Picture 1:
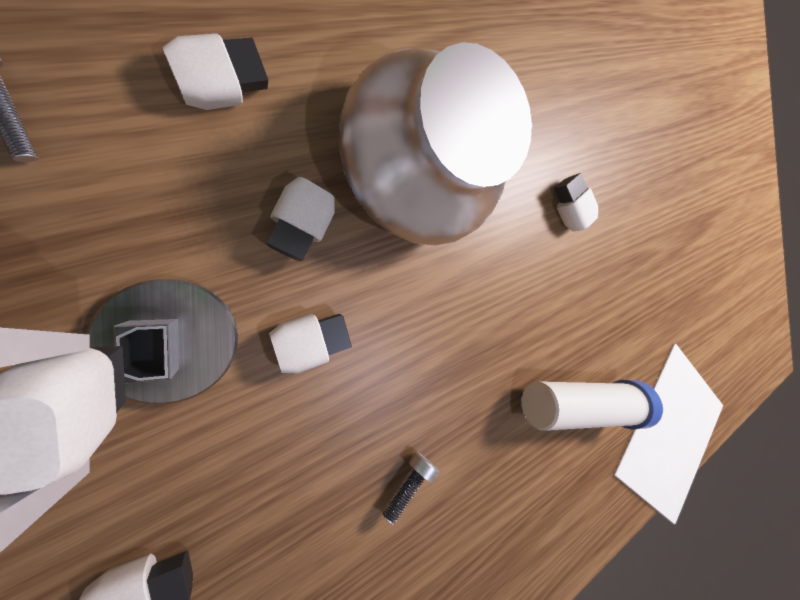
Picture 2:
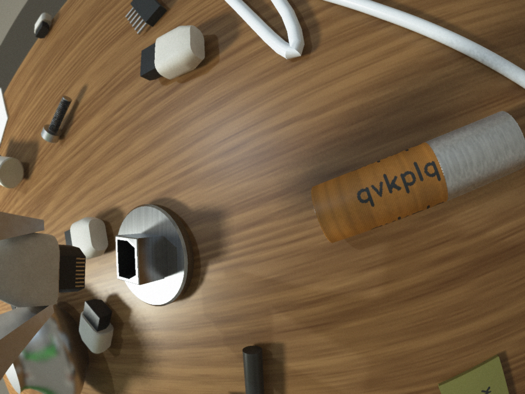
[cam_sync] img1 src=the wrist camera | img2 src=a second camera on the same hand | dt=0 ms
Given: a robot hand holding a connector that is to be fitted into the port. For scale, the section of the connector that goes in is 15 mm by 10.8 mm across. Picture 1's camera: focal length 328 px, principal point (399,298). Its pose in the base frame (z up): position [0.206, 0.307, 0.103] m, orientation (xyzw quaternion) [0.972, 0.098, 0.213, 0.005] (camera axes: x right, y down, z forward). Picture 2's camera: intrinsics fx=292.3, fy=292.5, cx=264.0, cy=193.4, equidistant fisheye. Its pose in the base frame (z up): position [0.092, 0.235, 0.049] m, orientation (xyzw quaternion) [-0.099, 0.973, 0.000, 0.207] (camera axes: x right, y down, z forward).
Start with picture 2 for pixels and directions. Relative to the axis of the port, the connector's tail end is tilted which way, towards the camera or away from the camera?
Towards
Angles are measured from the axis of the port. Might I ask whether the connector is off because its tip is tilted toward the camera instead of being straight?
No
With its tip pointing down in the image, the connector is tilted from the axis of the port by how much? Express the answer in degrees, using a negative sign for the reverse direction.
6.4
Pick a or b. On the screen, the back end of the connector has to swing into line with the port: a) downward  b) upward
a
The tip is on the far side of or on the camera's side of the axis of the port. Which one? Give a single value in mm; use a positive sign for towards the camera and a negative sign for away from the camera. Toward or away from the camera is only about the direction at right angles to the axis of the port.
3
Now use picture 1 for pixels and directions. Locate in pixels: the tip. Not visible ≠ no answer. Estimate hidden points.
(97,375)
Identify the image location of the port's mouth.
(142,353)
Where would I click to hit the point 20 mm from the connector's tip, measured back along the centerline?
(50,415)
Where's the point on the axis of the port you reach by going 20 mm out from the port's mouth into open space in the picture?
(120,368)
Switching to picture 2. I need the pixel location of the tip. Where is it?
(77,269)
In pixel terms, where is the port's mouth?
(126,259)
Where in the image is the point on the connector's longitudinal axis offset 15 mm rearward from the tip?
(39,269)
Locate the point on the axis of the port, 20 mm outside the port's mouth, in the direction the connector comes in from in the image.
(85,266)
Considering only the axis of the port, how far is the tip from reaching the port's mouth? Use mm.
25 mm
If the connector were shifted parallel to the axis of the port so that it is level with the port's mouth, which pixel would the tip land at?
(131,260)
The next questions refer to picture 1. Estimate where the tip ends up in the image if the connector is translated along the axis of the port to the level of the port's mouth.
(131,354)
